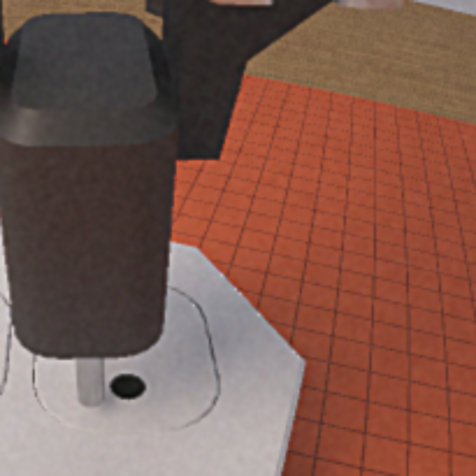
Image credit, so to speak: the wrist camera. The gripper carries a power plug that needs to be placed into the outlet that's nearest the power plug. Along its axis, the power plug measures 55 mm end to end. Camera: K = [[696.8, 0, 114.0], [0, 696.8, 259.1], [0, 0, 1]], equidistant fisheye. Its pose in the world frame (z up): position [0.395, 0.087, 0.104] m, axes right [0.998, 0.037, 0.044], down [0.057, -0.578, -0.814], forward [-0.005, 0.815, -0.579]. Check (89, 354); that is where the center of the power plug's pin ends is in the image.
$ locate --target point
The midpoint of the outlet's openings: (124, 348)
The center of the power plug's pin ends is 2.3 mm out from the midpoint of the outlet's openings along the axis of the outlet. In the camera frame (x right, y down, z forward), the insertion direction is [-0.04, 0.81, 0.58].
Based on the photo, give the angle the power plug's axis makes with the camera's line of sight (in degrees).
41°

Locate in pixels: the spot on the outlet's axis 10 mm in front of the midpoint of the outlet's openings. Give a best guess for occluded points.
(127, 304)

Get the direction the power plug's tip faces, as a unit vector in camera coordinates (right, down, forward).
[-0.01, 0.76, 0.65]

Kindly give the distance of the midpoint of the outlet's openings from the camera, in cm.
12.4 cm

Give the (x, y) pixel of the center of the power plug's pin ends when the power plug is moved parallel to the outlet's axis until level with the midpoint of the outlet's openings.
(89, 364)

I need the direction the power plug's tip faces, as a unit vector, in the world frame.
[0.03, 0.10, -0.99]

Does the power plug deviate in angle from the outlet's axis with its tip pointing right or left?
right

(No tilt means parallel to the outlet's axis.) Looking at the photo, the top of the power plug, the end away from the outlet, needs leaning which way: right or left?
right

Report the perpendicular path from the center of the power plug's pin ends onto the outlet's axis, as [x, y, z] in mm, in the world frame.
[6.0, 4.7, 0.0]

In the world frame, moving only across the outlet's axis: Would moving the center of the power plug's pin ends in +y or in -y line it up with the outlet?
+y

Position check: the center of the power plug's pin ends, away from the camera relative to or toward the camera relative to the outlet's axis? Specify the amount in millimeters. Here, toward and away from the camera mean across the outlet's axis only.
toward, 4.6 mm

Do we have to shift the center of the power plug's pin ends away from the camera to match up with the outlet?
yes

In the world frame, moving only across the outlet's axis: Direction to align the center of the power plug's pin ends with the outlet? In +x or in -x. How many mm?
+x, 6.0 mm

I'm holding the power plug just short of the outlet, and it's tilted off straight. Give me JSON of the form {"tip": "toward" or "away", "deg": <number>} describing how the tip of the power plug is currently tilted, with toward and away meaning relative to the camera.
{"tip": "away", "deg": 5}

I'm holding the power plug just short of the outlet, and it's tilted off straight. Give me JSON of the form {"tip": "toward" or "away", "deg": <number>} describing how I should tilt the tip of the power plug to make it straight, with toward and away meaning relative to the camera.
{"tip": "toward", "deg": 5}

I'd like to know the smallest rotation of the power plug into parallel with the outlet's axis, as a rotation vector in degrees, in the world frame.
[-5, 2, 0]
